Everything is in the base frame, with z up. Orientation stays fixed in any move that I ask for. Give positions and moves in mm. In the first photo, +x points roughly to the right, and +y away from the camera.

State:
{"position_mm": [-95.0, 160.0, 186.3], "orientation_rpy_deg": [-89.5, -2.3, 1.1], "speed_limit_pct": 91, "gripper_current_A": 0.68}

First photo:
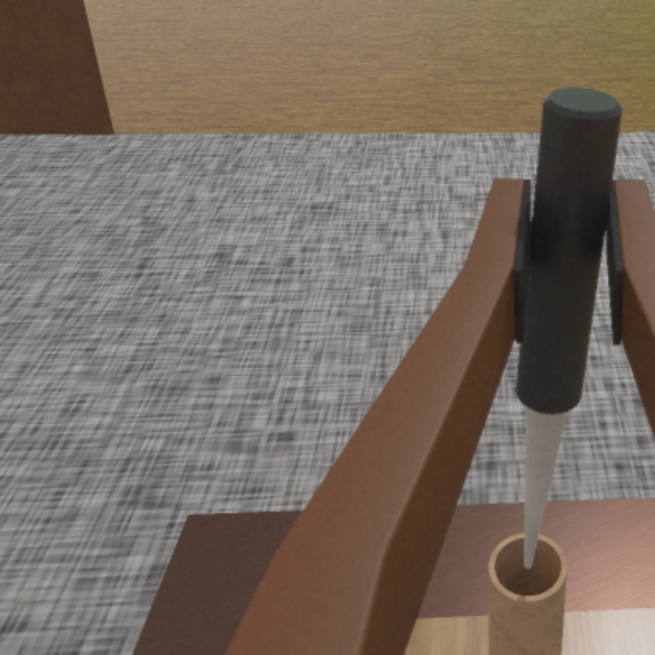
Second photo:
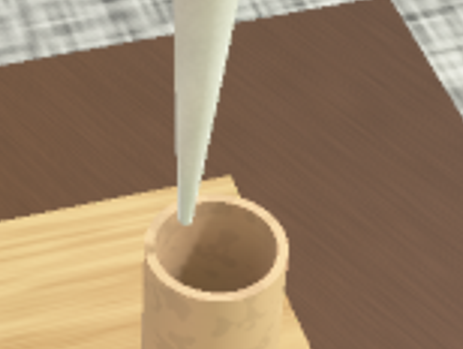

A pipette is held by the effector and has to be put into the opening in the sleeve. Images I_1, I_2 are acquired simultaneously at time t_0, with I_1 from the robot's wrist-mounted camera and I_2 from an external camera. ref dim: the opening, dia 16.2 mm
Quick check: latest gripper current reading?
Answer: 0.68 A
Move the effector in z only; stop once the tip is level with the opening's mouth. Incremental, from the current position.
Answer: [0.0, 0.0, -5.9]
